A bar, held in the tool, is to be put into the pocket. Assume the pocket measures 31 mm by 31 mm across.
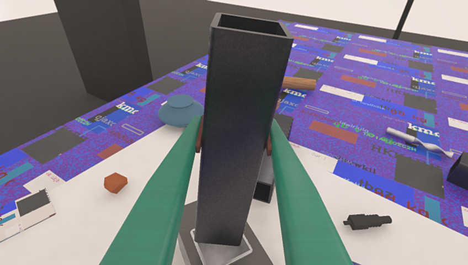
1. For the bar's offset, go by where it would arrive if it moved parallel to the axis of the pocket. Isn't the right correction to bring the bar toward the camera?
Yes
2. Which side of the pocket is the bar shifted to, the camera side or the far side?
The far side, 3 mm.
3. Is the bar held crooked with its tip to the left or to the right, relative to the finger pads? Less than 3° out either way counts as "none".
left
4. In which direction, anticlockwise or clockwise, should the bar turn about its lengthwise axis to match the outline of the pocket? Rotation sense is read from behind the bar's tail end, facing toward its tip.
anticlockwise
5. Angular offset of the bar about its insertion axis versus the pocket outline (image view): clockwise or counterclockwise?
clockwise
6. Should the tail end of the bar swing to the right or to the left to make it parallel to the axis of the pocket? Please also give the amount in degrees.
left, 6°
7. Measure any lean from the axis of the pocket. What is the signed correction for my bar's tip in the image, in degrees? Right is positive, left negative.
6°
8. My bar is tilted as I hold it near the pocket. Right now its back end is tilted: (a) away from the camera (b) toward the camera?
a
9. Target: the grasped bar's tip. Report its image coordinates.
(219, 223)
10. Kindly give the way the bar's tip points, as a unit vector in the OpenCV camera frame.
[-0.14, 0.82, 0.56]
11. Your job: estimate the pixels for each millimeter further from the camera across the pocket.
1.3
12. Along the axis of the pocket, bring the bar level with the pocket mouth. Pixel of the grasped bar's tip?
(219, 237)
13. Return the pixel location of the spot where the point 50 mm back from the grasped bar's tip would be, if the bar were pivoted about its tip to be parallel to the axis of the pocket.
(218, 172)
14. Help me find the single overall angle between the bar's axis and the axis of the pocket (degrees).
6°
